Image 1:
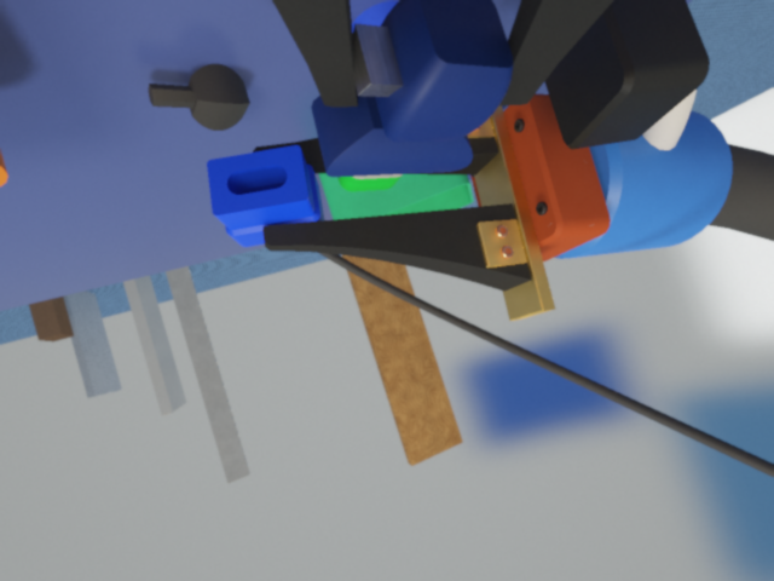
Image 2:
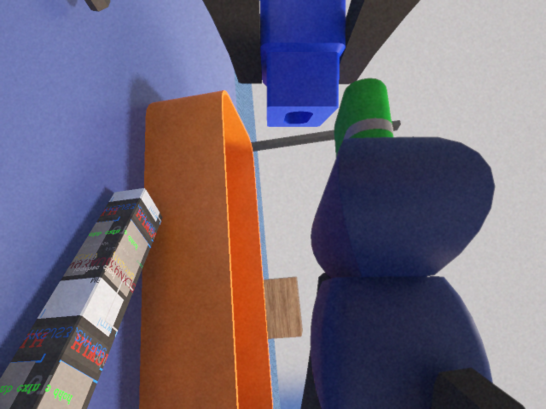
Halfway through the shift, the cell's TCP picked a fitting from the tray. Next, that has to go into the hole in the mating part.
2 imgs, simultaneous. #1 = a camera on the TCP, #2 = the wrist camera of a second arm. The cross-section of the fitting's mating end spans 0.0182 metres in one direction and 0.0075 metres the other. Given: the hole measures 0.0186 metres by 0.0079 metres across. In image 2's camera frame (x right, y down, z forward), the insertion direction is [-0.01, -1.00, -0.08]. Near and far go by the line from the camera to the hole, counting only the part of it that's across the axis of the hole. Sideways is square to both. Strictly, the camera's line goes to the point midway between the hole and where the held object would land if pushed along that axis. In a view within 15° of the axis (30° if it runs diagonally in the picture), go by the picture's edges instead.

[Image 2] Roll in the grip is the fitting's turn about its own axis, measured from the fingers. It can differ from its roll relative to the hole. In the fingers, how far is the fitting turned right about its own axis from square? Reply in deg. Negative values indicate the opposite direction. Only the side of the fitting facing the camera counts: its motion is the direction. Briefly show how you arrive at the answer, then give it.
Across its tip, its midline runs from (338, 109) to (375, 108)
Square in the fingers, that would run from (340, 106) to (373, 110)
So it's rolled about 14° left
Answer: -14
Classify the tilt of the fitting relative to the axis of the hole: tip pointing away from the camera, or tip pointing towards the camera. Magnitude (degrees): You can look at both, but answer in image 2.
away, 21°
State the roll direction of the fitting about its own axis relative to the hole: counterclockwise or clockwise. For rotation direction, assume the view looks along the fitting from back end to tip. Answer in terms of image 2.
counterclockwise
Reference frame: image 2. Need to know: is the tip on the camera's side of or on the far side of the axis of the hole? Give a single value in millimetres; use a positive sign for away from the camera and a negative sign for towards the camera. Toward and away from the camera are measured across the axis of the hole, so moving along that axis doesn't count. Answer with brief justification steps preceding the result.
Image 2: tip at (357, 108), hole at (297, 118)
Image 1: tip at (366, 179), hole at (257, 179)
Let g be the gap along the axis, d the offset away from image 2's camera, and s the offset to the right in image 2
s ≈ 14.0 mm
In image 2 it looks -1.5 mm out along the axis: 0.98 g + 0.2 d - 0.01 s = -1.5
In image 1 it looks 26.8 mm across the axis (right is positive): -0.97 d - 0.24 s = 26.8
Solving: g = 5.0 mm, d = -31.1 mm
Answer: -31.1
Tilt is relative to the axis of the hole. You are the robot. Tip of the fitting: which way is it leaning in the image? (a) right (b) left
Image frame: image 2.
b
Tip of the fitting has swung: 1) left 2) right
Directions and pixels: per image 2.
1
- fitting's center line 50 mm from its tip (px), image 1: (451, 52)
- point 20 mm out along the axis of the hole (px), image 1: (234, 145)
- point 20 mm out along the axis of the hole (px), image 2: (297, 184)
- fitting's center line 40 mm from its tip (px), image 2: (379, 329)
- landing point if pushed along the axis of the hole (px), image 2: (357, 83)
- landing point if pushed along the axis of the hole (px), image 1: (367, 186)
